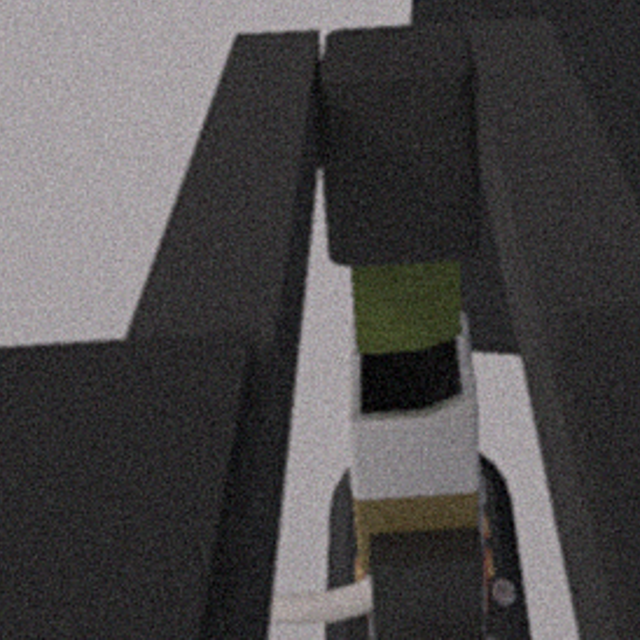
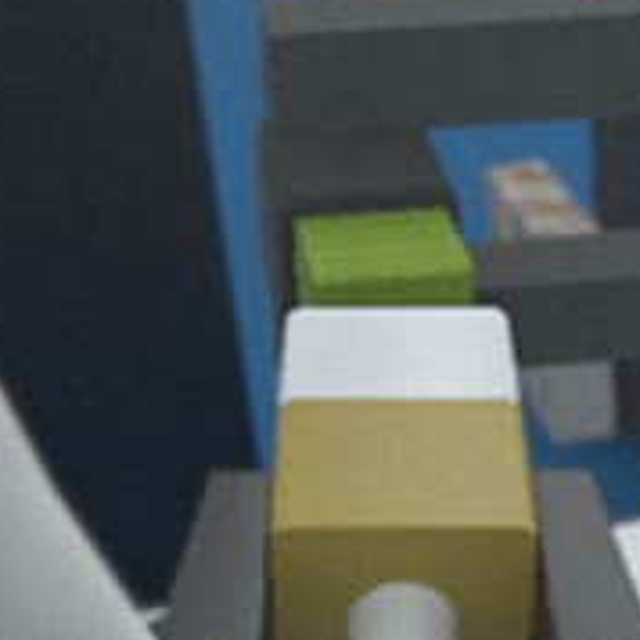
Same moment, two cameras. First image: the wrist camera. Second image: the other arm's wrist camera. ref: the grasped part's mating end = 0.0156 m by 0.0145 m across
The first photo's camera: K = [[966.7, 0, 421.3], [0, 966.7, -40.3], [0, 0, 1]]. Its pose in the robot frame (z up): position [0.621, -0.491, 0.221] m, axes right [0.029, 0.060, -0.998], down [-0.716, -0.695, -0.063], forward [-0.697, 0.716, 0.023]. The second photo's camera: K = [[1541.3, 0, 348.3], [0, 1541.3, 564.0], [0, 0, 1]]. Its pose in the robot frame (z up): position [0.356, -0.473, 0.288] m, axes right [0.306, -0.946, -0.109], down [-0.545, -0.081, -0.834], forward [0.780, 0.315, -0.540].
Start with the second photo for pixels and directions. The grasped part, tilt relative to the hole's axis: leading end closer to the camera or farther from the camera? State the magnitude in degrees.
1° farther
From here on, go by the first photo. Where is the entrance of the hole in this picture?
(410, 364)
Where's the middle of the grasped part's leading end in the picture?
(408, 313)
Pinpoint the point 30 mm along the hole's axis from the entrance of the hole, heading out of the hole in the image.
(402, 207)
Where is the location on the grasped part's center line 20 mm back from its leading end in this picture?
(401, 190)
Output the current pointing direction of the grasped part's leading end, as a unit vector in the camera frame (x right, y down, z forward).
[0.04, 0.95, 0.30]
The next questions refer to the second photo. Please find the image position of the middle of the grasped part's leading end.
(394, 342)
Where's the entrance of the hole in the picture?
(395, 396)
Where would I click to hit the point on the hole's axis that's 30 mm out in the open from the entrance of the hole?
(391, 254)
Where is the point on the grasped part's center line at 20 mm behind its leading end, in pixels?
(361, 253)
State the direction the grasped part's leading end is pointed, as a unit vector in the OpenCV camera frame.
[0.16, 0.60, -0.78]
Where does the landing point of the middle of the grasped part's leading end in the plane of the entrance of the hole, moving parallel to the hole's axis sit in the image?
(396, 397)
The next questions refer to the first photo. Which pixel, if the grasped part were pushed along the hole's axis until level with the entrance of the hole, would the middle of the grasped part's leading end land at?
(410, 365)
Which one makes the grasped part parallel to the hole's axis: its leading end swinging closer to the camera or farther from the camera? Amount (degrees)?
9° farther
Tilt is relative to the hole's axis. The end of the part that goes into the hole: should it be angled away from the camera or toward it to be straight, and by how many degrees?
Away from the camera, 9°
